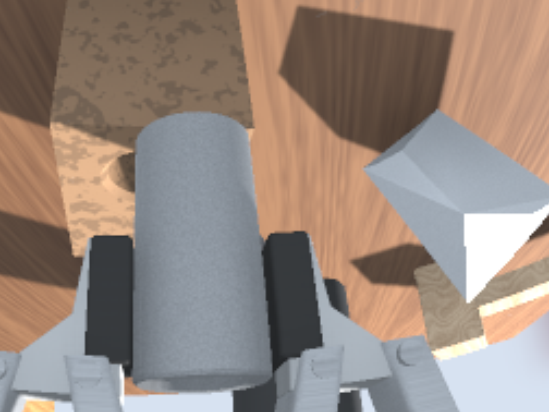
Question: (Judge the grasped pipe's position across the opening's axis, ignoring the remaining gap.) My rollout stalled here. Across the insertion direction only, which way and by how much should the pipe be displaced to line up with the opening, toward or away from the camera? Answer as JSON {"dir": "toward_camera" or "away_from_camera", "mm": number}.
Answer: {"dir": "away_from_camera", "mm": 18}
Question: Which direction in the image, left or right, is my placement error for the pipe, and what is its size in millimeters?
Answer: Right, 8 mm
